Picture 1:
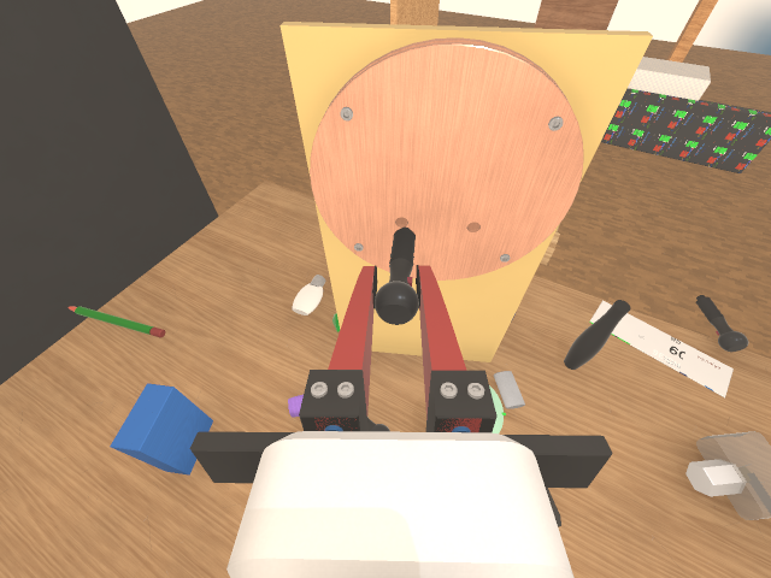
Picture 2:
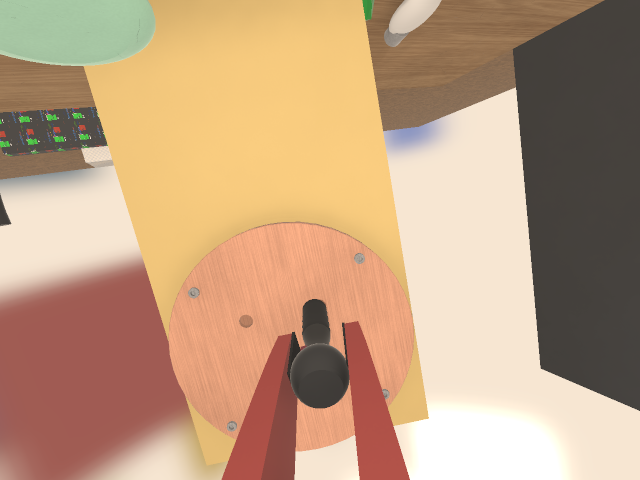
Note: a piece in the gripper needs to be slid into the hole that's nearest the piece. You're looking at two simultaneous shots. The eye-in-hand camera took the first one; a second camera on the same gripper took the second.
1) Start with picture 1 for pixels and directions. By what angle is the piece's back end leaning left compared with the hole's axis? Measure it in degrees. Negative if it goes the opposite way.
0.5

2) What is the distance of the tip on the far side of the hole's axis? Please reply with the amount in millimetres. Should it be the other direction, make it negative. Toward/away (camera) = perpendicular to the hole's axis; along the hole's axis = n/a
2.5

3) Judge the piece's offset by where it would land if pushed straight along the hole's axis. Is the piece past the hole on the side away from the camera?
Yes

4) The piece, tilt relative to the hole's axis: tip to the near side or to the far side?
far side
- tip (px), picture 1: (405, 231)
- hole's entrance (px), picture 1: (401, 222)
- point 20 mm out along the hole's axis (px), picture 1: (398, 245)
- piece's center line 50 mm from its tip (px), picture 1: (397, 293)
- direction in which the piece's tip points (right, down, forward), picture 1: [0.11, -0.73, 0.68]
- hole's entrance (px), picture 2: (319, 306)
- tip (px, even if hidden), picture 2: (314, 306)
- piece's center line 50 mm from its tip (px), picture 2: (319, 363)
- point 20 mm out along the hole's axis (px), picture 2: (320, 321)
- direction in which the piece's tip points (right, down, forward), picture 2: [-0.06, -0.22, 0.97]
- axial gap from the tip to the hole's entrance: 5.2 mm
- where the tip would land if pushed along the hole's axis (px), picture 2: (314, 302)
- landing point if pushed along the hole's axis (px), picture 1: (405, 226)
